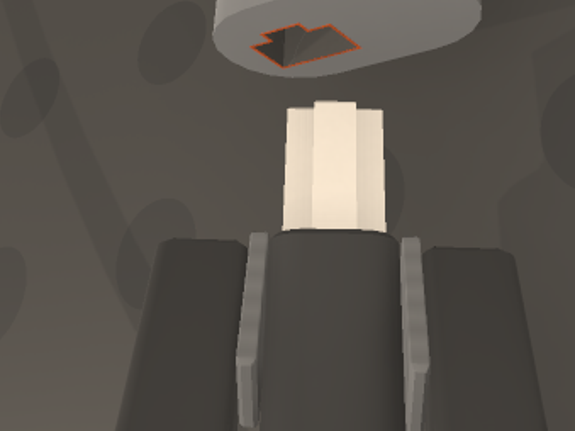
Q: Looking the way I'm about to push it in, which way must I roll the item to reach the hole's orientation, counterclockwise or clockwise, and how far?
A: Counterclockwise, 33°.
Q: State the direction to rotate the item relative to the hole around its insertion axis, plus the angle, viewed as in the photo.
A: counterclockwise, 33°
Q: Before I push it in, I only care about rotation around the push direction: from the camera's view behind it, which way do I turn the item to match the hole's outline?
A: Counterclockwise
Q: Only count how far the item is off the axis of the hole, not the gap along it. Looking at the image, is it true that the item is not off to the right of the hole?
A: No
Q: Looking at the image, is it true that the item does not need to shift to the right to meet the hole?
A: Yes
